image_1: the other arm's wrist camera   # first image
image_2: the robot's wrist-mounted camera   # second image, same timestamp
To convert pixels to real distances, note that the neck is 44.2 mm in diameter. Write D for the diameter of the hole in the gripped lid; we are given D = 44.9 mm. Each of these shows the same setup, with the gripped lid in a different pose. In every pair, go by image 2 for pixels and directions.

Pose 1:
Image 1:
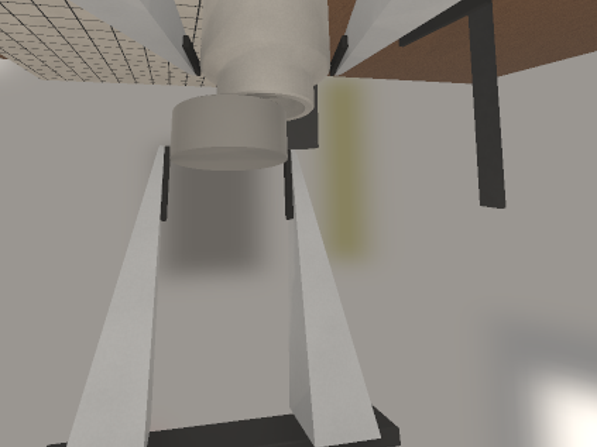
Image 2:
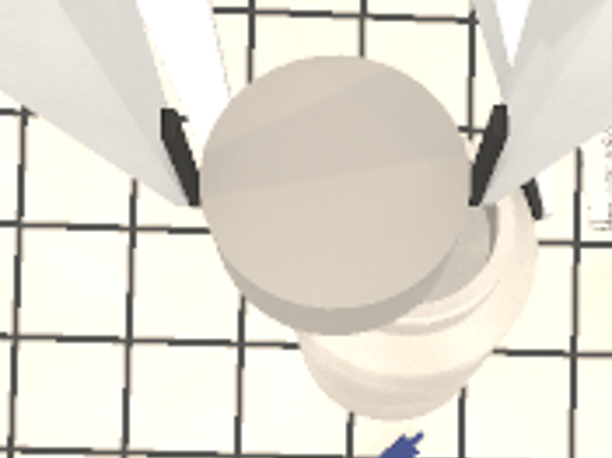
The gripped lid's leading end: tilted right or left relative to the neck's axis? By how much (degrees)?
1° left

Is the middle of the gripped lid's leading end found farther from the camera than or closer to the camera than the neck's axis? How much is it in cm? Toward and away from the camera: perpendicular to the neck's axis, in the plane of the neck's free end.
0.19 cm closer

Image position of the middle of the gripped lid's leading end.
(335, 218)

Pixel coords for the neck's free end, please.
(411, 219)

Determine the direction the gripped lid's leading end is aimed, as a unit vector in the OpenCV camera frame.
[0.00, 0.22, 0.98]

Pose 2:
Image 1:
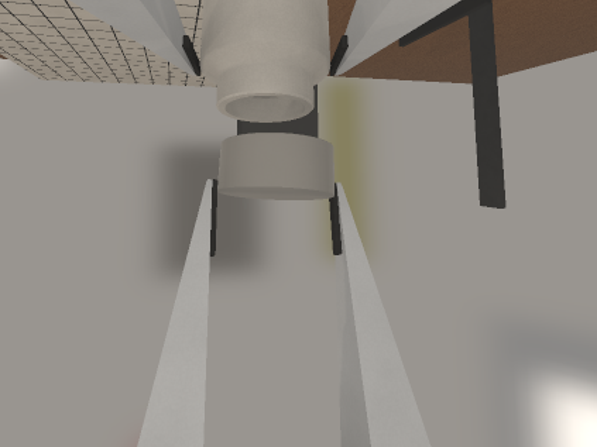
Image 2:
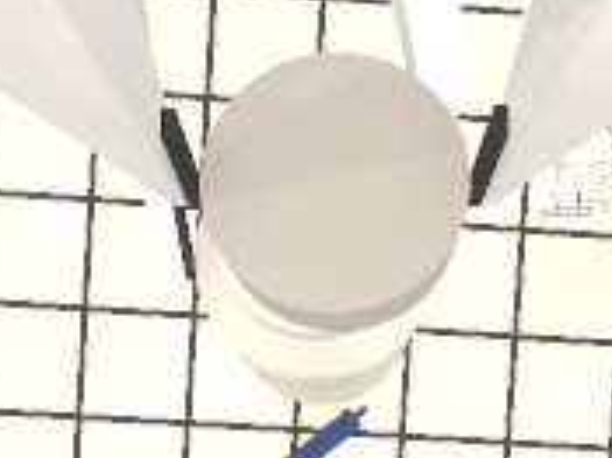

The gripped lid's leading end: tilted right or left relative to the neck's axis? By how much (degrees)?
2° right

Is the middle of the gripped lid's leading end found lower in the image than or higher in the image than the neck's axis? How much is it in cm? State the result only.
0.00 cm

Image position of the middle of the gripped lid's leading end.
(338, 213)

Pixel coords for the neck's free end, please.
(314, 235)

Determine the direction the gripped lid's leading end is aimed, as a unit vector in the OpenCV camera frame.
[0.04, 0.15, 0.99]

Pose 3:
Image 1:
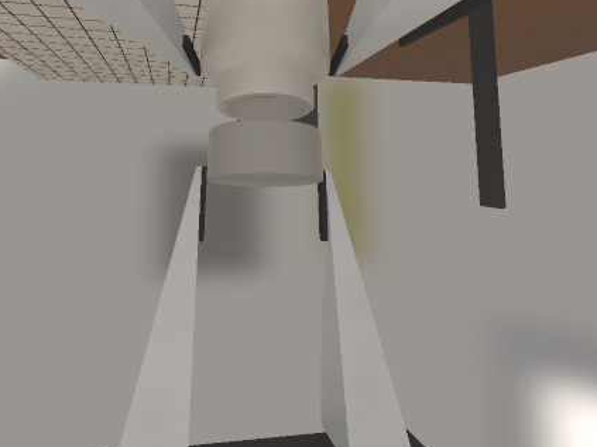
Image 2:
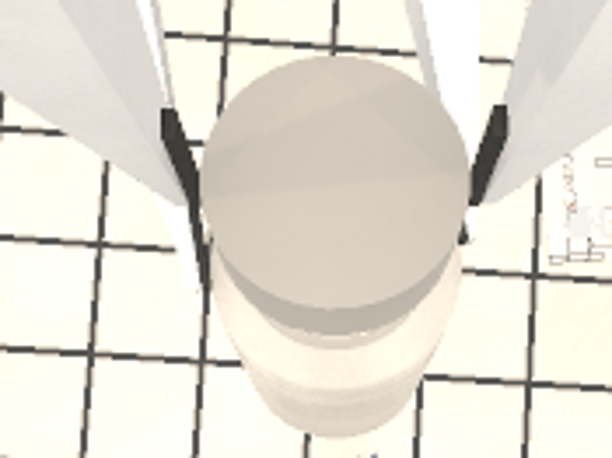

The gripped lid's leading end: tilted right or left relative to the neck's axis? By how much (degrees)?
0°

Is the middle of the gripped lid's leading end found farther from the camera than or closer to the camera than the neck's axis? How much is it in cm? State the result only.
0.00 cm

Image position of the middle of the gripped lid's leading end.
(335, 218)

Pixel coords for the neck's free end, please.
(335, 238)

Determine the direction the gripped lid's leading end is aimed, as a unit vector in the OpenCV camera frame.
[0.00, 0.22, 0.98]

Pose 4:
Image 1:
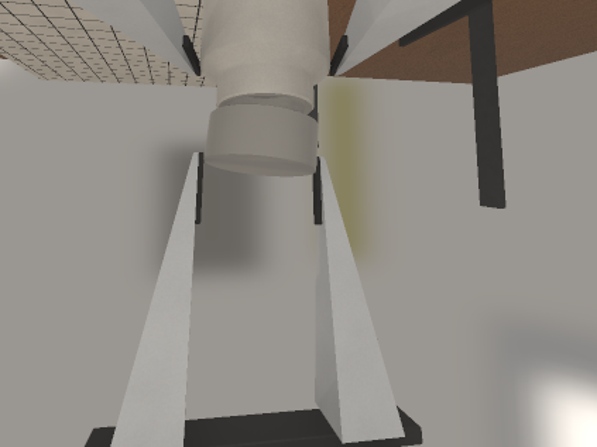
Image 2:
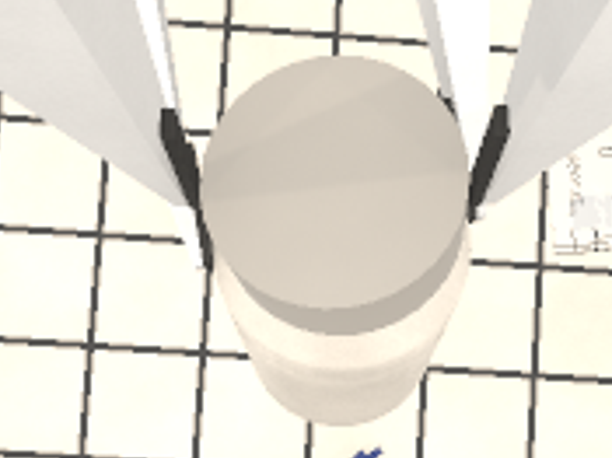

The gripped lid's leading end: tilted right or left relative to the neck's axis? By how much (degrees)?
5° right

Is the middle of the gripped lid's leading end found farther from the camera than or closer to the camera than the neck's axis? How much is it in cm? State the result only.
0.34 cm closer

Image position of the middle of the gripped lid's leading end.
(342, 218)

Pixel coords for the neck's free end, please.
(341, 212)

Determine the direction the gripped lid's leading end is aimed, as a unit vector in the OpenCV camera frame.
[0.10, 0.22, 0.97]

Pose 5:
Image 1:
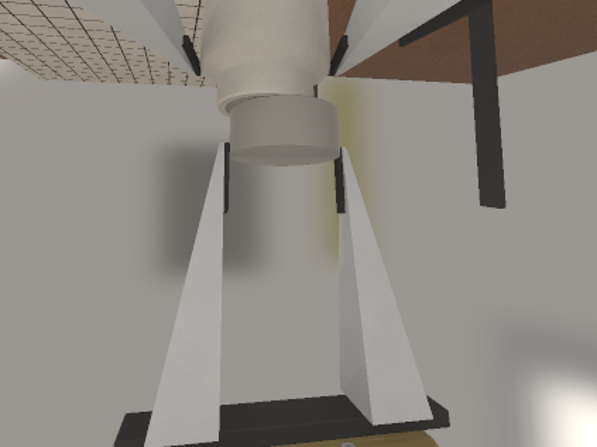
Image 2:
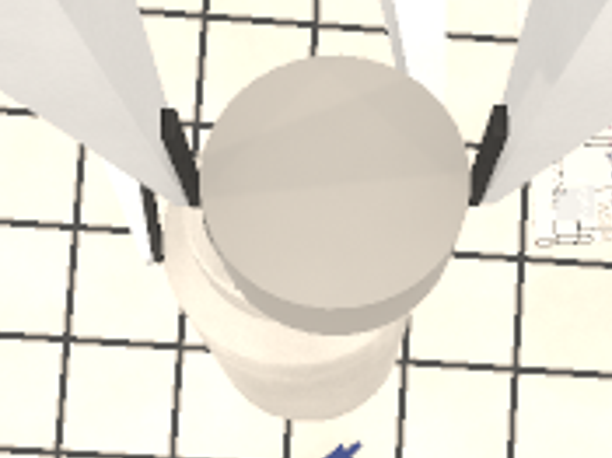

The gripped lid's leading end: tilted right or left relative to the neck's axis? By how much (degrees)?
0°

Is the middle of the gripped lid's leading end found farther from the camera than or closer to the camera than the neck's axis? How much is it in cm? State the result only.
0.39 cm closer

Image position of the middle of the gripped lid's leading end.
(335, 218)

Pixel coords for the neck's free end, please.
(289, 204)

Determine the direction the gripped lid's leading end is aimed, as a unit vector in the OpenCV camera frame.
[0.00, 0.22, 0.98]

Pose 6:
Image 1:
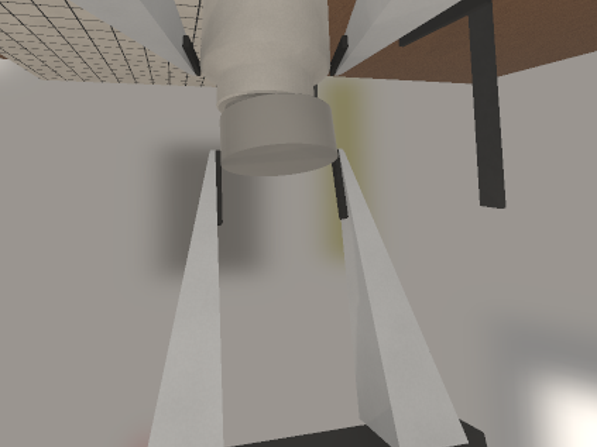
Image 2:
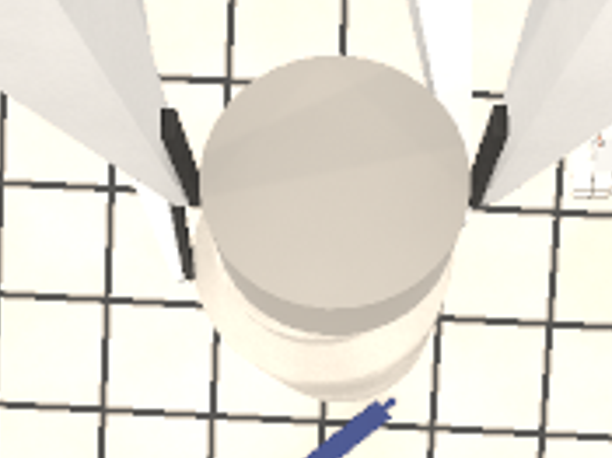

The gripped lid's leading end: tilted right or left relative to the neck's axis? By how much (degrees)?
3° left

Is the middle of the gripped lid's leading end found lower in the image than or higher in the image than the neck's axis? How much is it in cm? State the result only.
0.20 cm higher

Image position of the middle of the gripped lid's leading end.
(335, 218)

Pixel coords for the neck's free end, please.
(315, 233)

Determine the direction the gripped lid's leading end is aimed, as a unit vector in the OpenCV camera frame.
[0.00, 0.22, 0.98]
